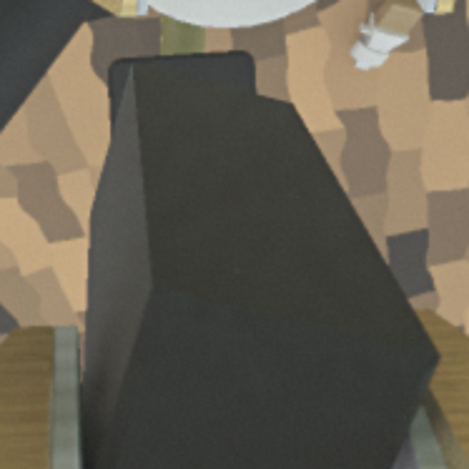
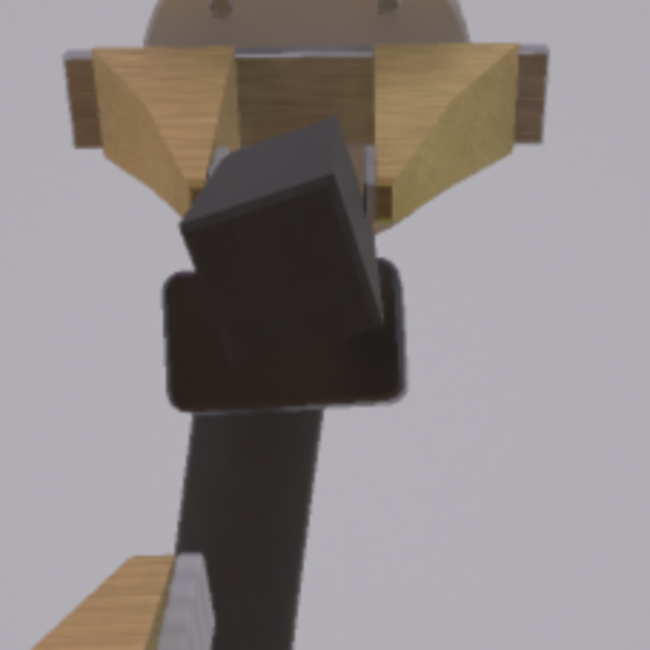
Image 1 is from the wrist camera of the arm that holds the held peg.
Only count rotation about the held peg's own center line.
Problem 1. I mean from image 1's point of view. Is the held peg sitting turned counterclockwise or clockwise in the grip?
clockwise
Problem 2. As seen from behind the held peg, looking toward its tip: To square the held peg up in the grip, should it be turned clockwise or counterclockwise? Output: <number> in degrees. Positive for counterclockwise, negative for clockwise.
18
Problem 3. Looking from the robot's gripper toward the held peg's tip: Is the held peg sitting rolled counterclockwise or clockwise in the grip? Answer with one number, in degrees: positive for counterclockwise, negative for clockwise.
-18
